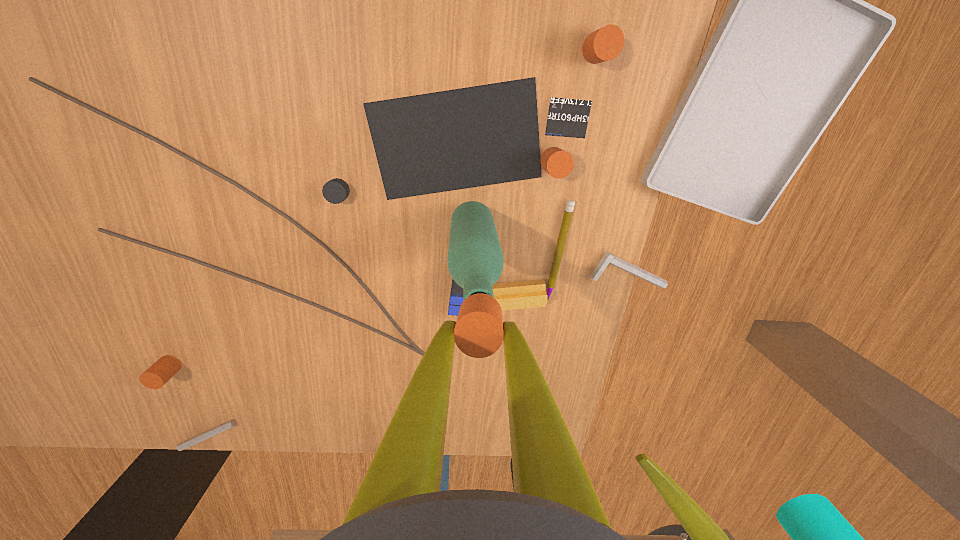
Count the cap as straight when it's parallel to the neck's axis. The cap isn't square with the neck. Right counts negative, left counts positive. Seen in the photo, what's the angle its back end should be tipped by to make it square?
-4°

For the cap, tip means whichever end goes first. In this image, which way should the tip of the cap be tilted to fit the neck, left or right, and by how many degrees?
Left, 4 degrees

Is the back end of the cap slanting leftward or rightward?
It slants leftward.

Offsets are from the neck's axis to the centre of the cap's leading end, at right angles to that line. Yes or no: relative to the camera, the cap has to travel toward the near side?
No

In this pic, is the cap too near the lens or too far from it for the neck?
Too near

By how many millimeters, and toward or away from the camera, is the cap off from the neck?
3.7 mm toward the camera.

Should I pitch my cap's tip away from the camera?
No.
